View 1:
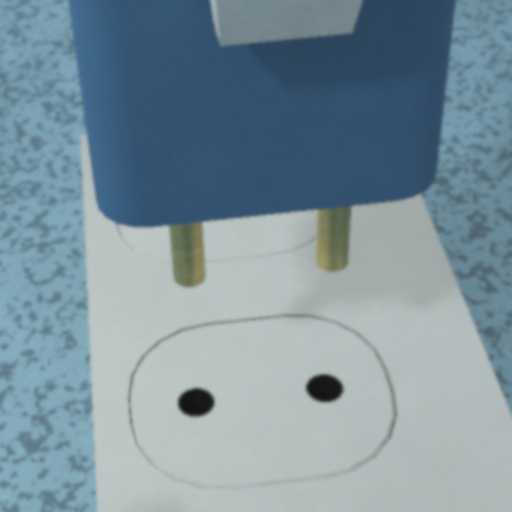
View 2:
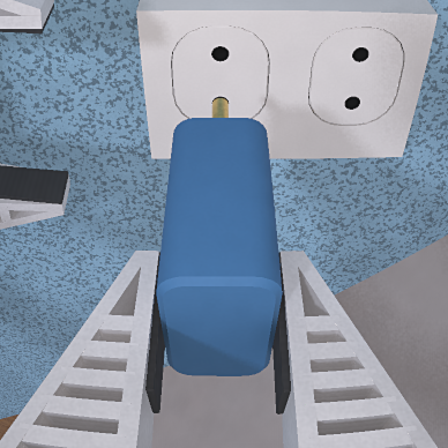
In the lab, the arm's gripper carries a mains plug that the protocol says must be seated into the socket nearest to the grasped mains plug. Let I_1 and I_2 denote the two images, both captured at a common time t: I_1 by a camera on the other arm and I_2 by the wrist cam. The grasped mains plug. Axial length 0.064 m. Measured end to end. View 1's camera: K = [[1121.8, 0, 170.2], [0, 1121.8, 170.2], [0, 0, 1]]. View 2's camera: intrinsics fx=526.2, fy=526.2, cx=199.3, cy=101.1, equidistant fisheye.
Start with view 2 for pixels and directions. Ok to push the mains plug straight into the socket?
Yes. It's lined up and straight, so guide it straight in.
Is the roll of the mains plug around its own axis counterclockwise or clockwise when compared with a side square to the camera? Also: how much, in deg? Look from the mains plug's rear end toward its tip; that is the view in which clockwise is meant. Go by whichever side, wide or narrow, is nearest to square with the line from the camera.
0°
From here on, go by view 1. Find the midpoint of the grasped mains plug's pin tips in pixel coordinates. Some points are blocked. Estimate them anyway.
x=261, y=270
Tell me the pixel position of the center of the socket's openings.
x=260, y=395
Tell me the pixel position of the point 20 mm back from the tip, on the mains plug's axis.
x=259, y=152
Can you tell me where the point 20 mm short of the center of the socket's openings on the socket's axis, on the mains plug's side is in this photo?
x=258, y=299
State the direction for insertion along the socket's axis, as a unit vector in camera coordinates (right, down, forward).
[0.06, 0.78, 0.63]
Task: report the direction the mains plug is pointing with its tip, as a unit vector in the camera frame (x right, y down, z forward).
[0.06, 0.78, 0.63]
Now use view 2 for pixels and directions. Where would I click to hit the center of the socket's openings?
x=220, y=79
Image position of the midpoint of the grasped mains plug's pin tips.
x=220, y=130
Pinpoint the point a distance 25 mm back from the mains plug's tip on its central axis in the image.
x=220, y=195
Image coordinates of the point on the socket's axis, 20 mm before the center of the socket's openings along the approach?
x=220, y=118
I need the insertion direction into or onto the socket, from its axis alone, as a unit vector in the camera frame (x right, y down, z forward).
[0.03, -0.59, 0.80]
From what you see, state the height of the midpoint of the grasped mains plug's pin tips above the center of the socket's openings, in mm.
25.3
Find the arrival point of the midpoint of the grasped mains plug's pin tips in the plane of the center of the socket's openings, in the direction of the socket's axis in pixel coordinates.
x=220, y=80
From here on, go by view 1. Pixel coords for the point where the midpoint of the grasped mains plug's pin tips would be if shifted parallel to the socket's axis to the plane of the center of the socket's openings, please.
x=262, y=395
